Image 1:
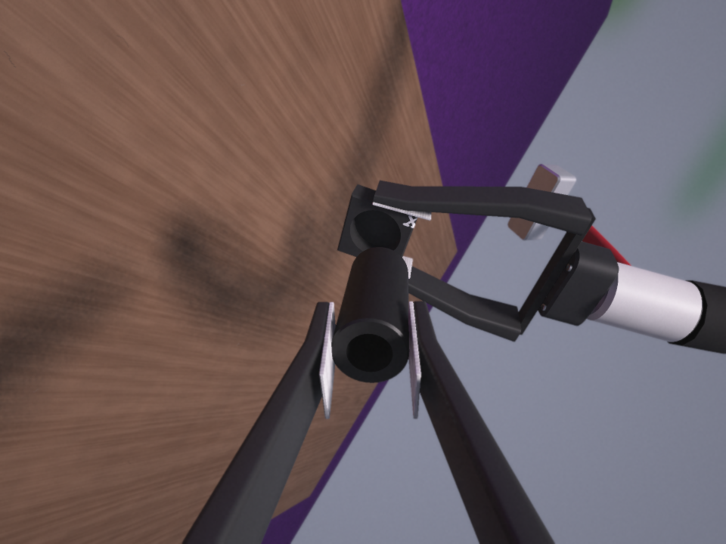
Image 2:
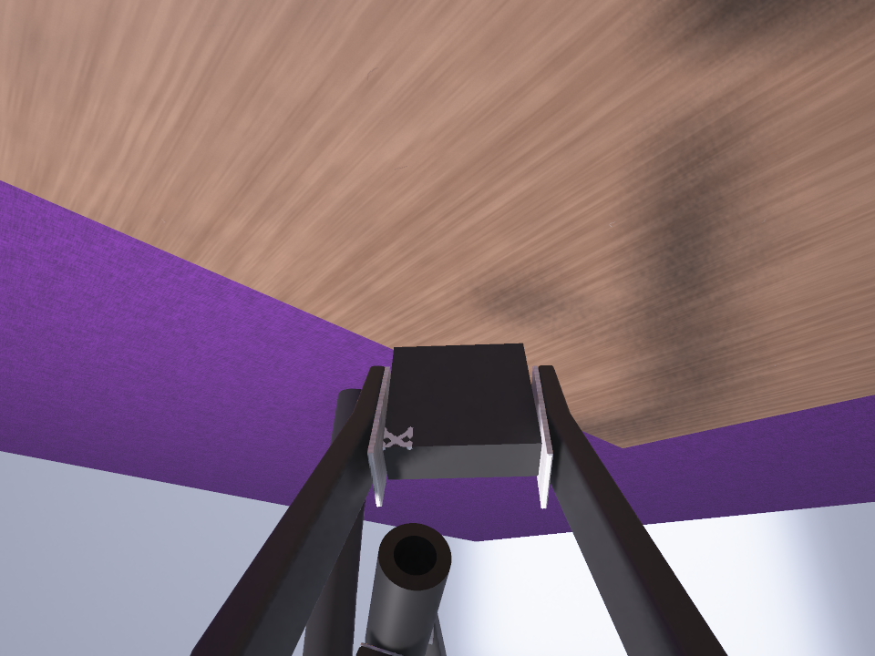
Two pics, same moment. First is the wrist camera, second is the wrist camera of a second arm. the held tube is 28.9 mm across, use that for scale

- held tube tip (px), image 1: (379, 273)
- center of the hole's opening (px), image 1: (375, 233)
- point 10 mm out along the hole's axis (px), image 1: (371, 241)
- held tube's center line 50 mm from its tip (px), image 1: (372, 328)
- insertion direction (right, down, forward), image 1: [0.22, -0.57, 0.79]
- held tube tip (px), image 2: (415, 554)
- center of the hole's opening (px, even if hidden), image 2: (457, 423)
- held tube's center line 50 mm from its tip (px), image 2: (400, 622)
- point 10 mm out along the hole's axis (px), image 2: (458, 443)
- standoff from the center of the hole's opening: 63 mm
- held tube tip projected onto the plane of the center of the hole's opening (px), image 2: (400, 452)
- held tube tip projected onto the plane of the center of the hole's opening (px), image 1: (399, 215)

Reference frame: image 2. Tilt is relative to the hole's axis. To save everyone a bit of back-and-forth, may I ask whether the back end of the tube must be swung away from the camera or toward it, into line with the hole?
Away

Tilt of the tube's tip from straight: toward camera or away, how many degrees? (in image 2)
Away, 4°

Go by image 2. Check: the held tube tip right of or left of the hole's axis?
left

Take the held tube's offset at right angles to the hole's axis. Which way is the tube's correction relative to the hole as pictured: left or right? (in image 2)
Right

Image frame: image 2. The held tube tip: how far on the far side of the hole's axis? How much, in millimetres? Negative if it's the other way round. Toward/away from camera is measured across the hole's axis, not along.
-10

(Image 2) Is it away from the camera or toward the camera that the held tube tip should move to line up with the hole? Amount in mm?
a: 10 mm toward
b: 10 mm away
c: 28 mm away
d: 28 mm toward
b

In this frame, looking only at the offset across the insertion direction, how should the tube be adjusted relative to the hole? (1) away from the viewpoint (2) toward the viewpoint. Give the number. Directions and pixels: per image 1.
1

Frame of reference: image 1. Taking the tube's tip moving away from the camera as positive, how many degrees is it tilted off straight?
12°

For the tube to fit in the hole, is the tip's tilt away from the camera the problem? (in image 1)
Yes
